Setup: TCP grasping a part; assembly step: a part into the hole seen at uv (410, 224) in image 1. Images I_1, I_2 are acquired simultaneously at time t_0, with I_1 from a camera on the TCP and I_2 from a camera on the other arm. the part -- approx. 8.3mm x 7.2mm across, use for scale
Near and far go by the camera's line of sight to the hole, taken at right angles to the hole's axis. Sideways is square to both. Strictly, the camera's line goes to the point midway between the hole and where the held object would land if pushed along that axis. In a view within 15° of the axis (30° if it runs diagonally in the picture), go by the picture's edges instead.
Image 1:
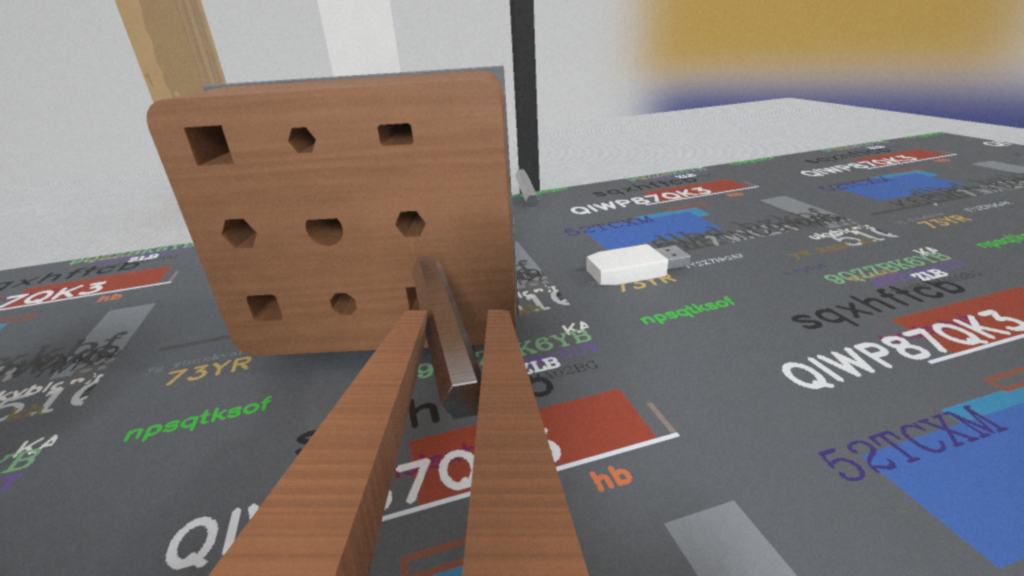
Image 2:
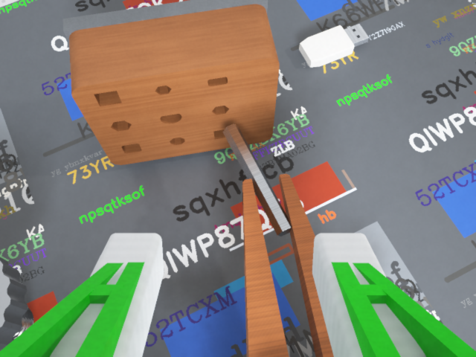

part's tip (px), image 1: [426, 268]
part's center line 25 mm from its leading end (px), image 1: [438, 309]
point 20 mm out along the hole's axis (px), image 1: [394, 254]
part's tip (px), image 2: [230, 128]
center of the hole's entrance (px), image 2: [220, 110]
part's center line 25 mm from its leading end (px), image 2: [252, 169]
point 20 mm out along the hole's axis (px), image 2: [227, 147]
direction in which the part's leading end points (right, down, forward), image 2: [-0.42, -0.82, 0.39]
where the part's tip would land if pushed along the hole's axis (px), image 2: [228, 120]
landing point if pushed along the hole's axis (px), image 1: [429, 261]
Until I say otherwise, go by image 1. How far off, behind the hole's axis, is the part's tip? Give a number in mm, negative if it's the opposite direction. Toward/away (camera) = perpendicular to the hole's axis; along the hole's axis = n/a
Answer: 8.1
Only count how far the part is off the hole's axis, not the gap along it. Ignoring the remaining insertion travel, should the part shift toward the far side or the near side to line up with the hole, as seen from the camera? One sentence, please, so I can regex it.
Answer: It should shift toward the near side.
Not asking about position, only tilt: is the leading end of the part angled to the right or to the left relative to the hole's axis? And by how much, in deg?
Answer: 13° left
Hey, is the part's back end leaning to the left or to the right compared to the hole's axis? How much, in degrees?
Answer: 13° right
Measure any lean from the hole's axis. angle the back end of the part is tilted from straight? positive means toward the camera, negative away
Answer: +9°
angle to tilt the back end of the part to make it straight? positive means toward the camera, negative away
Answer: -9°
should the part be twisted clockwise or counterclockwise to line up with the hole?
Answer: counterclockwise
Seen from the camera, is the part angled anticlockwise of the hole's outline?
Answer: No
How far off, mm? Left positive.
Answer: -8.7 mm
